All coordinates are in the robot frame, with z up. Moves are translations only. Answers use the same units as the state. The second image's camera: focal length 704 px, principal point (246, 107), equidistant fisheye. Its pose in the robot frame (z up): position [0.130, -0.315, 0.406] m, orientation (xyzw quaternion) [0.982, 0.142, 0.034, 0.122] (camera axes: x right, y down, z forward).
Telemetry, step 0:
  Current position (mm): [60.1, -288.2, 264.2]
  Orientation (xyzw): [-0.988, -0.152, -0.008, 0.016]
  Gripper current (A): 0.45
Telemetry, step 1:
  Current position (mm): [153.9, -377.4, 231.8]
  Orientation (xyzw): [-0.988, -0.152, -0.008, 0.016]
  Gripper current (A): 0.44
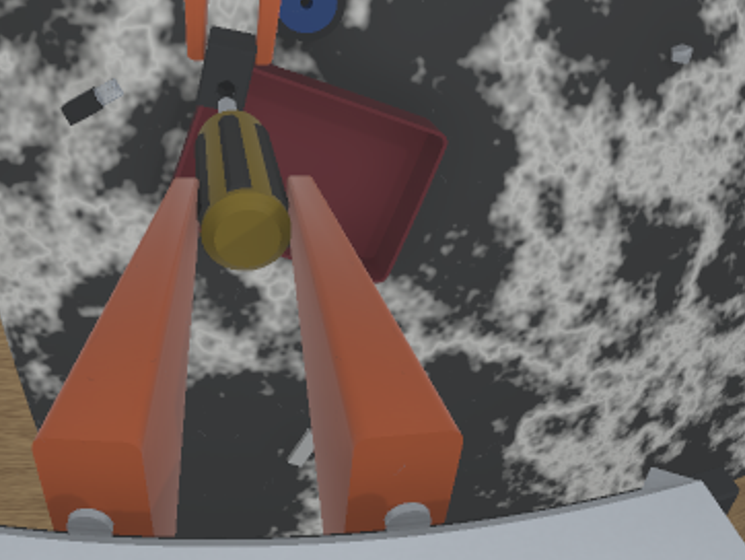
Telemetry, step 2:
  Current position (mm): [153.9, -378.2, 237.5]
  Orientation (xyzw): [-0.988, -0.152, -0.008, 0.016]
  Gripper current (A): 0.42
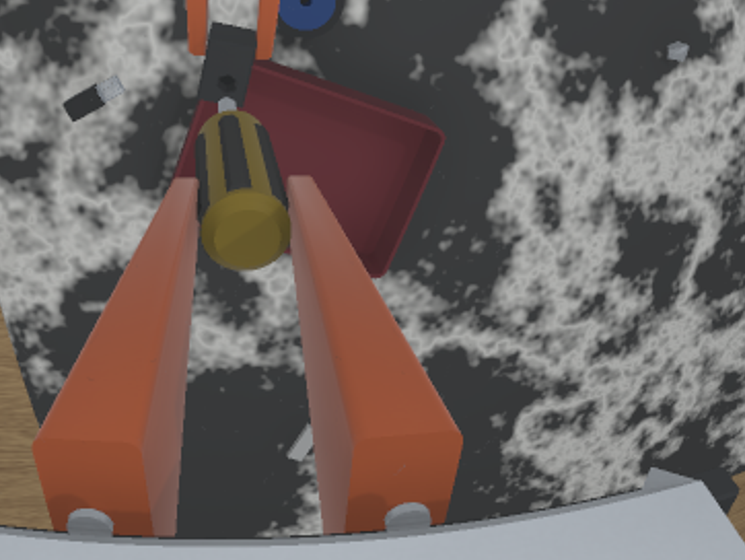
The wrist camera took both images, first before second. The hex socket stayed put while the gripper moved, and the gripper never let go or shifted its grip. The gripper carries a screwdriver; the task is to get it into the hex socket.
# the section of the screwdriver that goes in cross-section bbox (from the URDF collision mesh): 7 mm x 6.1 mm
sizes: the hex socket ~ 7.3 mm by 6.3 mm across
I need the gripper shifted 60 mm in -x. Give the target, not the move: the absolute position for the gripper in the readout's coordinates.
[93.9, -378.2, 237.5]
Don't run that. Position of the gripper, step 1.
[153.9, -377.4, 231.8]
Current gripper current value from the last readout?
0.42 A
